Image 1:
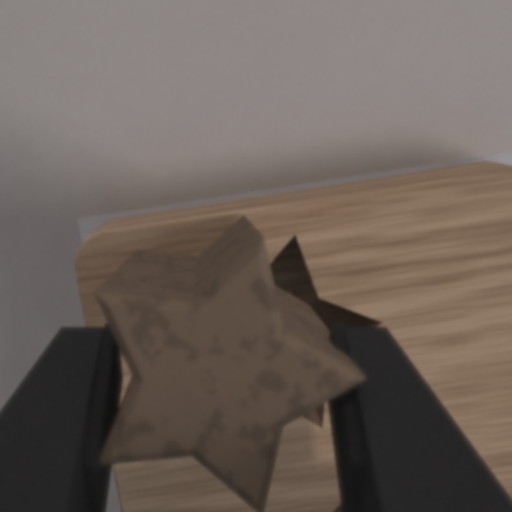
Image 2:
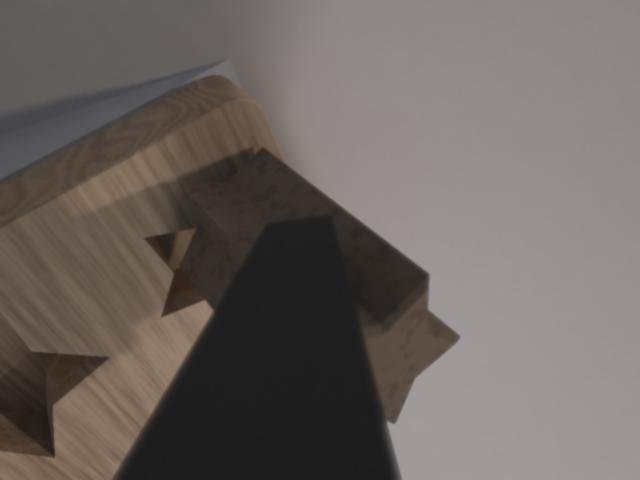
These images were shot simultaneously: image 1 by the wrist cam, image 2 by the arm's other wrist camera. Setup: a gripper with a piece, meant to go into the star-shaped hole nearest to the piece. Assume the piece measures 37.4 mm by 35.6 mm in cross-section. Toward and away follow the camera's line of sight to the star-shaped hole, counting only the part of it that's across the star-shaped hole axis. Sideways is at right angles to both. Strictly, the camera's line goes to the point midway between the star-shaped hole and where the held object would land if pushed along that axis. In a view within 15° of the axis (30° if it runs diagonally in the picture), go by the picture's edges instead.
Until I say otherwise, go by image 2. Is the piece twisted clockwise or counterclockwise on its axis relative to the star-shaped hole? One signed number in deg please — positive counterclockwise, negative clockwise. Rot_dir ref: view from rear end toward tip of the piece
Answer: -9

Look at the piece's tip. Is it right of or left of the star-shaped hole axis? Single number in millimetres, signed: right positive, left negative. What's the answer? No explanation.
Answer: 10.7

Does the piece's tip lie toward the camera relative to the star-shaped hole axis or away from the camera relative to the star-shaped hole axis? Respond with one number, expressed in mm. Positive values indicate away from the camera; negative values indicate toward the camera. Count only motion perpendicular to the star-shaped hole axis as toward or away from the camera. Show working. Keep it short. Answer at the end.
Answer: Image 2: tip at (235, 214), star-shaped hole at (218, 260)
Image 1: tip at (214, 304), star-shaped hole at (276, 338)
Let g be the gap along the axis, d the offset away from image 2's camera, and s the offset to the right in image 2
s ≈ 10.7 mm
In image 2 it looks -8.0 mm out along the axis: 0.61 g + 0.79 d - 0.04 s = -8.0
In image 1 it looks -11.0 mm across the axis (right is positive): 1.0 d = -11.0
Solving: g = 1.8 mm, d = -11.0 mm
Answer: -11.0

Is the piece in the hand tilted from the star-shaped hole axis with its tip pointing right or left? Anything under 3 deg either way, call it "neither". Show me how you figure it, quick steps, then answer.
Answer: Tip at (235, 214)
50 mm back along its center line: (341, 319)
If it were straight, that would be at (321, 328)
The difference has a component of 21.5 px right
At about 4.89 px/mm, that's 21.5 / 4.89 = 4.4 mm
Its rear end leans asin(4.4 / 50) = 5° that way, so its tip points left
Answer: left
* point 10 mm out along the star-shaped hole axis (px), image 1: (279, 352)
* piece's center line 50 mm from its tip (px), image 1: (216, 355)
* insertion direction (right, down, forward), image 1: [0.00, -0.19, 0.98]
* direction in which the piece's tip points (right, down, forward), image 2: [-0.53, -0.47, 0.70]
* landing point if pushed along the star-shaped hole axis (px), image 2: (233, 210)
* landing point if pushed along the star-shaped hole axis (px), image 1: (214, 302)

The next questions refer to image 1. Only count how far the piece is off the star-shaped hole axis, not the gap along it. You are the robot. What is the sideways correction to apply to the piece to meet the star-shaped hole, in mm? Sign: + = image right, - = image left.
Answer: +12.2 mm
